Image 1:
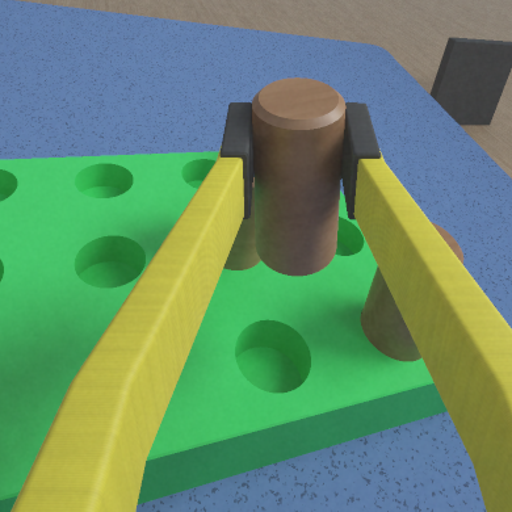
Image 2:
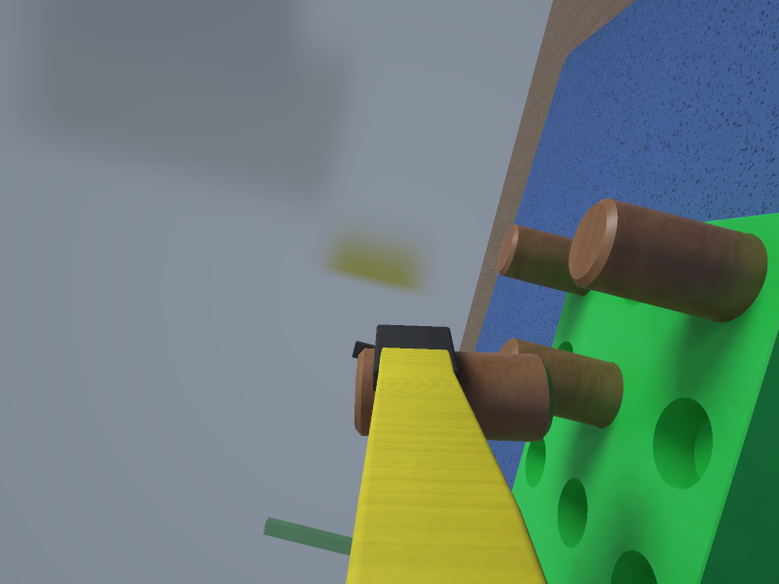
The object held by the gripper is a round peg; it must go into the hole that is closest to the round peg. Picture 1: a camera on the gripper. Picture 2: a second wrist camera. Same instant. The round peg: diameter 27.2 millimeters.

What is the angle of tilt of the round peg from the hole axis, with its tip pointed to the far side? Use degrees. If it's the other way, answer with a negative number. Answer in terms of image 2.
-2

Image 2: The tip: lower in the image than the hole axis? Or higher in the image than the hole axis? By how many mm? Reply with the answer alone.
higher, 3.0 mm

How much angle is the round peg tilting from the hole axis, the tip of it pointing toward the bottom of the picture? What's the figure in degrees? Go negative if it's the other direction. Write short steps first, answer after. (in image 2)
Tip at (541, 397)
50 mm back along its center line: (384, 391)
If it were straight, that would be at (388, 359)
The difference has a component of 32.8 px toward the bottom of the picture
At about 3.2 px/mm, that's 32.8 / 3.2 = 10.2 mm
Its tail end leans asin(10.2 / 50) = 12° that way, so its tip points toward the top of the picture
Final answer: -12

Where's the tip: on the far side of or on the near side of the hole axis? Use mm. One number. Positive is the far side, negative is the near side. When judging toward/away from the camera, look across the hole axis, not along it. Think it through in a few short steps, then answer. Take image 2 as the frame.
Image 2: tip at (541, 397), hole at (680, 442)
Image 1: tip at (295, 246), hole at (273, 354)
Let g be the gap along the axis, d the offset away from image 2's camera, and s the offset downward in image 2
s ≈ -3.0 mm
In image 2 it looks 38.4 mm out along the axis: 0.83 g + 0.56 d + 0.01 s = 38.4
In image 1 it looks -1.9 mm across the axis (right is positive): -0.72 d - 0.7 s = -1.9
Solving: g = 42.6 mm, d = 5.6 mm
Final answer: +5.6
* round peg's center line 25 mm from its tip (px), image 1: (296, 188)
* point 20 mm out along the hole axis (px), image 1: (284, 312)
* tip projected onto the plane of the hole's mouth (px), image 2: (670, 429)
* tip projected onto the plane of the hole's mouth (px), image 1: (272, 337)

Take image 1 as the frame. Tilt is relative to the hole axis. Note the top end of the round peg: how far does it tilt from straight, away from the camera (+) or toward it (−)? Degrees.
-7°
